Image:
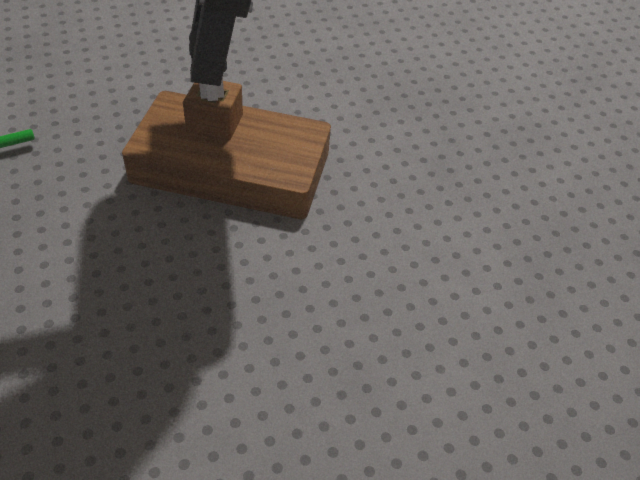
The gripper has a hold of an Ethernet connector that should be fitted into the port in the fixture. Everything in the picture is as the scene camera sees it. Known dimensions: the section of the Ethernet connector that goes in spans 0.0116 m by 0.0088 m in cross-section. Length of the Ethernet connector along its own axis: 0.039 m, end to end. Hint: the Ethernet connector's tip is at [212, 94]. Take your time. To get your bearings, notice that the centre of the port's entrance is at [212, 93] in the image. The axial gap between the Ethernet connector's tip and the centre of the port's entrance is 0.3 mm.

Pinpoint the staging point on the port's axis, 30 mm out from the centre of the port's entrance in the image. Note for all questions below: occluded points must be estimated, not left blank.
[208, 41]

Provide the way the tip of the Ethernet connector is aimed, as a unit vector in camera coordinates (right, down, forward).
[-0.04, 0.67, 0.74]

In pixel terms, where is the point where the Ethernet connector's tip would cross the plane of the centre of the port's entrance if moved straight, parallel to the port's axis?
[212, 95]

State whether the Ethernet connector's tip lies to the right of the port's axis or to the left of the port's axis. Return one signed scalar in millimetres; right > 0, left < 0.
-0.2

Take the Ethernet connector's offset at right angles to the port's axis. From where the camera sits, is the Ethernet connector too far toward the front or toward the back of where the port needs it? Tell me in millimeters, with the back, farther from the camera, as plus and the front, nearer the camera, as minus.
-1.4 mm

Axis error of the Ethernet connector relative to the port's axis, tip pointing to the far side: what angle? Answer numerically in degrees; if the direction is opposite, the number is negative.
-2

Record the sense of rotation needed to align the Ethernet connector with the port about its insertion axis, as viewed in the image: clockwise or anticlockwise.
clockwise
